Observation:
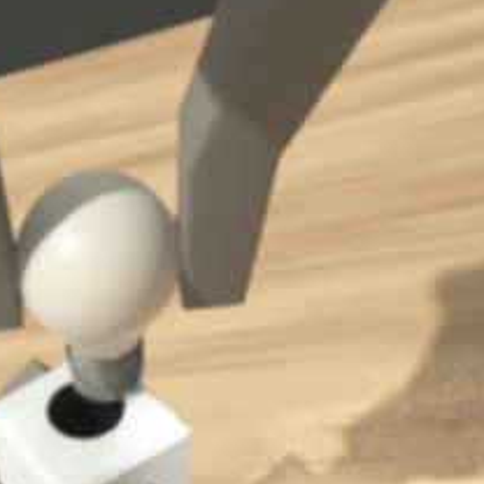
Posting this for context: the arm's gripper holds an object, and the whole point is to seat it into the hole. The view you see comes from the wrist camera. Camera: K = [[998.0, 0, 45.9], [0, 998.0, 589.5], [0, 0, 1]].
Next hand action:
Tilt the object's tail end 8.7° to the far side, pivoting on its leading end. Shift the object 0.004 m left and 0.006 m to the near side. Then guide it straight in.
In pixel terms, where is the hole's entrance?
(86, 408)
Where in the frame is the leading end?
(107, 370)
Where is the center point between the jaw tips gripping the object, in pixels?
(100, 290)
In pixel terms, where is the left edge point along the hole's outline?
(45, 412)
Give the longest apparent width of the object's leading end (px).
74 px
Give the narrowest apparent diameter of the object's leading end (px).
62 px
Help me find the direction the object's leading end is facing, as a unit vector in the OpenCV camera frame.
[0.11, 0.37, 0.92]
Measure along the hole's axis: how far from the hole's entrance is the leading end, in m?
0.001 m
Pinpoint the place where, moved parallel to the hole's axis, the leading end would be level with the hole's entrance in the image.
(107, 374)
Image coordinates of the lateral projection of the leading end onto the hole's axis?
(85, 404)
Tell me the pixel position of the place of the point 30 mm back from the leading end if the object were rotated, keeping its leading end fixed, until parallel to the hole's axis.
(95, 210)
